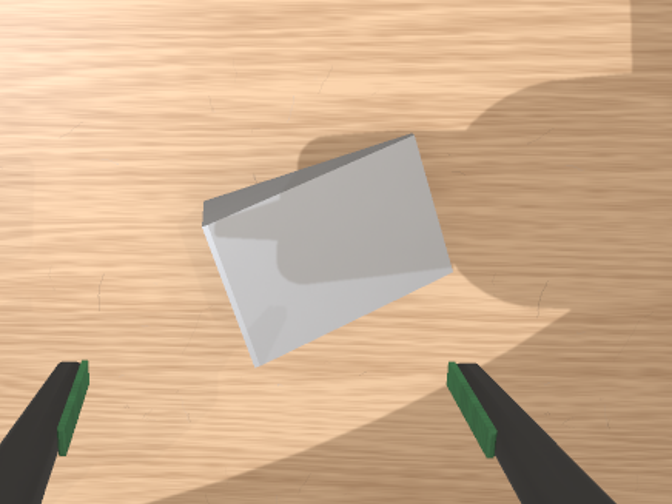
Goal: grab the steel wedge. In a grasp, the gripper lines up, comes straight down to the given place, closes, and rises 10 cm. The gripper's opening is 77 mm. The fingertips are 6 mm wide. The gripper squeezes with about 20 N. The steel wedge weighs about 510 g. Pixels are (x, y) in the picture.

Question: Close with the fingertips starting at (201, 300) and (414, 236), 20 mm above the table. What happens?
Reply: It slips out of the fingers as they lift.
